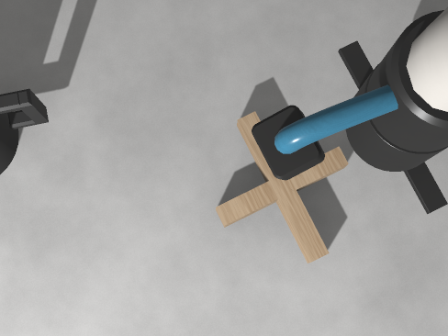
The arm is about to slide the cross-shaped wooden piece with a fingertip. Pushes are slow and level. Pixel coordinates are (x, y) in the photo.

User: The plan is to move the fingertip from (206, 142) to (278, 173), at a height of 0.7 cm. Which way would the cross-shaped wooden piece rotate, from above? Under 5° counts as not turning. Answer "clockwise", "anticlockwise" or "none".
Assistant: clockwise
